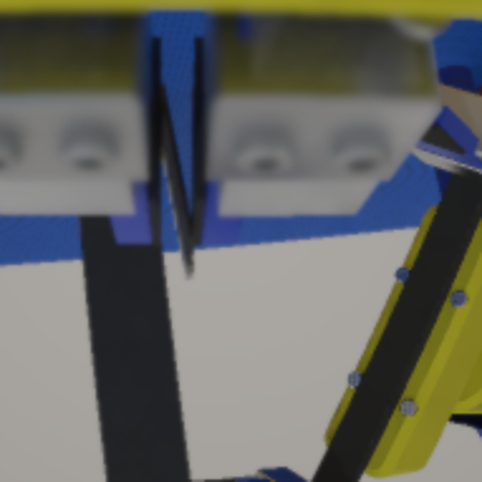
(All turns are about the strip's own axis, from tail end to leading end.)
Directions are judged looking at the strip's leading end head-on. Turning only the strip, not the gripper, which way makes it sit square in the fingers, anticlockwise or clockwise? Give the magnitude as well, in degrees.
anticlockwise, 11°

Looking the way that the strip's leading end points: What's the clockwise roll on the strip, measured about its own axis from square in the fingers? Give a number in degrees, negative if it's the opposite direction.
-11

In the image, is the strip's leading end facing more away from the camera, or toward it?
away

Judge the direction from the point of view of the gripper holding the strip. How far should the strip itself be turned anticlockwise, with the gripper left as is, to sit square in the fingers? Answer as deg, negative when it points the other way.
-11
